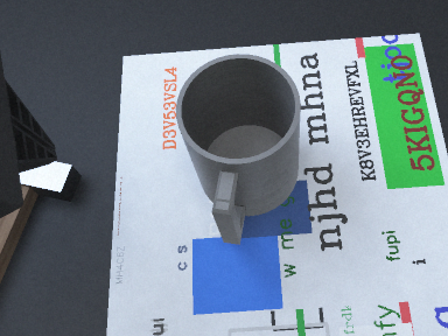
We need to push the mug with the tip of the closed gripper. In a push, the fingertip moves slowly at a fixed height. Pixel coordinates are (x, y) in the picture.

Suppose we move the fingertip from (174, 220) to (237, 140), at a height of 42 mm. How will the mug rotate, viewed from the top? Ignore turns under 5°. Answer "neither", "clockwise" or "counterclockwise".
clockwise
